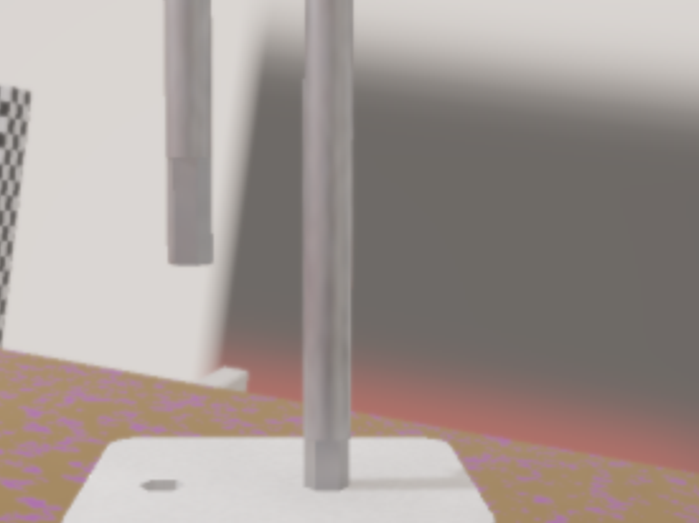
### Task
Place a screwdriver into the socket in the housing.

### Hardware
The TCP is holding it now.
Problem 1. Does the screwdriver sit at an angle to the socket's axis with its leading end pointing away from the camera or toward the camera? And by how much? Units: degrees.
0°

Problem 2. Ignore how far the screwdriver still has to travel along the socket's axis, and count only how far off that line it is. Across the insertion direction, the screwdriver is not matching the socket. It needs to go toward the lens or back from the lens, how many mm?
Toward the lens, 2.5 mm.

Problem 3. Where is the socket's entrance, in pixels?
x=162, y=485

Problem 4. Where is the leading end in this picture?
x=190, y=264

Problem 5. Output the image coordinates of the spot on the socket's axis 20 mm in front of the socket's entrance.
x=159, y=273

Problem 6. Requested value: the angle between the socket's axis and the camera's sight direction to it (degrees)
75

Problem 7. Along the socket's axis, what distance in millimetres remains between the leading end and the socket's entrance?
20.6 mm

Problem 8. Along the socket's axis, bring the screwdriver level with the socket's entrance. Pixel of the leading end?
x=192, y=477

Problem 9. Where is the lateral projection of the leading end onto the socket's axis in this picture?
x=159, y=267

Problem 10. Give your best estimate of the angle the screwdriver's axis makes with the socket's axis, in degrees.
0
